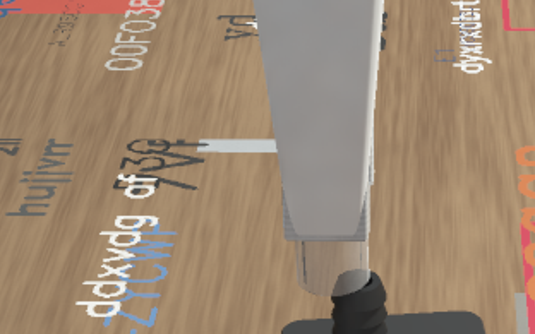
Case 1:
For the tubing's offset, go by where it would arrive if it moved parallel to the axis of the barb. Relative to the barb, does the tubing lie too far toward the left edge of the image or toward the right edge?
It lies too far toward the left edge.
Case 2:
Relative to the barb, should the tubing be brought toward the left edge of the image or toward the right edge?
It should be brought toward the right edge.
